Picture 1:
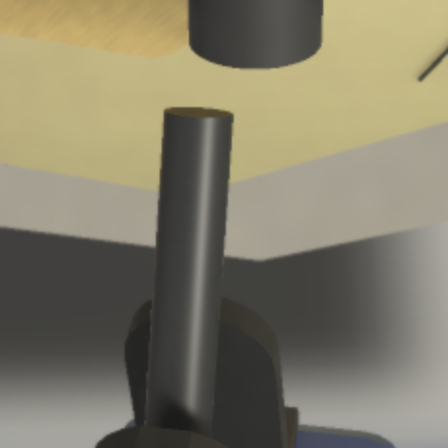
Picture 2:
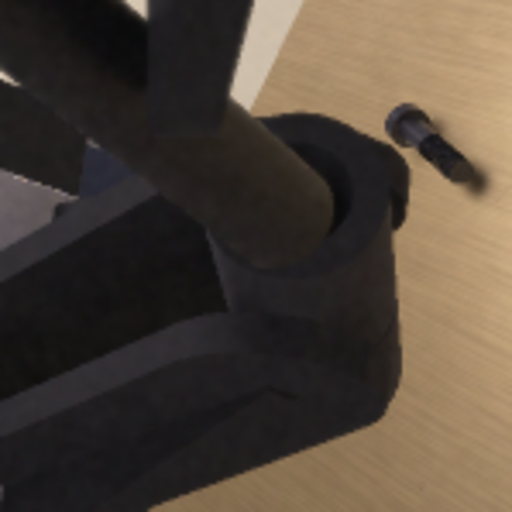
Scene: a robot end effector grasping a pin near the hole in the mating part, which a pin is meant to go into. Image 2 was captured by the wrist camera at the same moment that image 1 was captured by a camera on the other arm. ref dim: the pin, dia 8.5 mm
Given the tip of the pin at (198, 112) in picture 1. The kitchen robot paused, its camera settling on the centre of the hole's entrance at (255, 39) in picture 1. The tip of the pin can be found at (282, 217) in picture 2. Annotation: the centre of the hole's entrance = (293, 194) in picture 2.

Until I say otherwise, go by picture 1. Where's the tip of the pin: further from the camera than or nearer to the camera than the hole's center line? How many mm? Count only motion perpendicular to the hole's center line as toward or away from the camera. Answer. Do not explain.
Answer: Further, 0.9 mm
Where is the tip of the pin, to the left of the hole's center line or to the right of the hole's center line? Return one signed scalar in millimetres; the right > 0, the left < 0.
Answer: -6.8
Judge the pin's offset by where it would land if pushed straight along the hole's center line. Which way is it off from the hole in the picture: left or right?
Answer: Left
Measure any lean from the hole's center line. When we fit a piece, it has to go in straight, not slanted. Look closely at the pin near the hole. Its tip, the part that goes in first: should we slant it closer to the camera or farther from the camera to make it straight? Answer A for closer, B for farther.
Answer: A
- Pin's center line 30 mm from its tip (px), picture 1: (183, 350)
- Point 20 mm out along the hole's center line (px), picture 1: (255, 185)
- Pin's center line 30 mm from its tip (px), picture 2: (79, 48)
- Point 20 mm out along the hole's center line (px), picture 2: (272, 73)
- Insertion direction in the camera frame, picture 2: [0.24, 0.42, 0.88]
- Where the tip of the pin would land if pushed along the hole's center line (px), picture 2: (292, 269)
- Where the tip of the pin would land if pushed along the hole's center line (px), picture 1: (196, 37)
